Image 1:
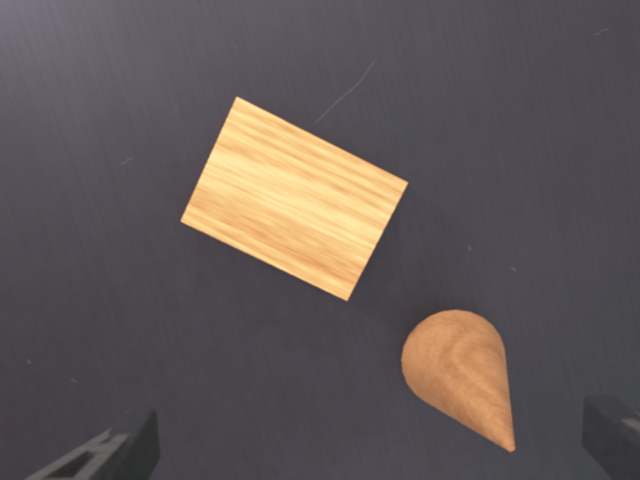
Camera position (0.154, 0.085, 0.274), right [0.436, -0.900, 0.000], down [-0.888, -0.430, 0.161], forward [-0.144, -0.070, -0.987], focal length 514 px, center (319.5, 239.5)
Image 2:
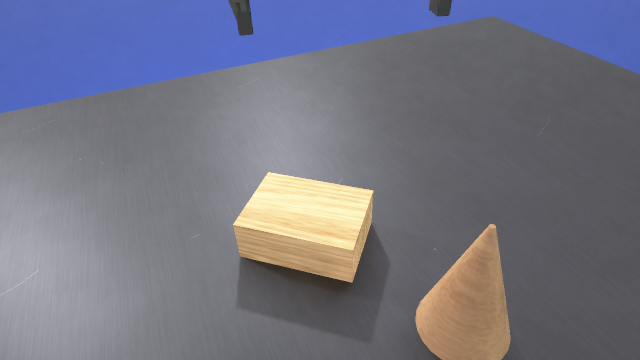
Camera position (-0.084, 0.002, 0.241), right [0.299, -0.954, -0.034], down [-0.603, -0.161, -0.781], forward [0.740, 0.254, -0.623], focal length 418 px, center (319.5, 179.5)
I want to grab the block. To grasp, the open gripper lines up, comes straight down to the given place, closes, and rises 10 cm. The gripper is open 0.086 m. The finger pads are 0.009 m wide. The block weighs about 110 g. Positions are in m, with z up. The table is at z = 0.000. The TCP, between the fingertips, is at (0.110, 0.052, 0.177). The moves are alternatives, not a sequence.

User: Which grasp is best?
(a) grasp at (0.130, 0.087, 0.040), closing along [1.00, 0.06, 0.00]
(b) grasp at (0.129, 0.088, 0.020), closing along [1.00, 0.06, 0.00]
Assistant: (b)

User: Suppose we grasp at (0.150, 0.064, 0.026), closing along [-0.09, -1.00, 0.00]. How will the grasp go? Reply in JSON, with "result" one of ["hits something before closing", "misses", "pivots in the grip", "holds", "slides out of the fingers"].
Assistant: {"result": "hits something before closing"}

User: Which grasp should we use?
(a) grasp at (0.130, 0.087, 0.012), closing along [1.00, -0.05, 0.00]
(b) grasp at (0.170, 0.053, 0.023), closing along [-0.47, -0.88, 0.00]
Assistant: (a)

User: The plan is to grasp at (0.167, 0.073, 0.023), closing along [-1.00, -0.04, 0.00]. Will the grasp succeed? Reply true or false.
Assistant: false

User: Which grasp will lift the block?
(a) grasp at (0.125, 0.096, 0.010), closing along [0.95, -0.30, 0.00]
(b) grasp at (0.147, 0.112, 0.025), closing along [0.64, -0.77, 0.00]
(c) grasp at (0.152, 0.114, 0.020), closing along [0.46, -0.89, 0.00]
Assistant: (a)

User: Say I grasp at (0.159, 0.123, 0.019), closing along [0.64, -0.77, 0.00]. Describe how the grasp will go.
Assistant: It slips out as the fingers close.
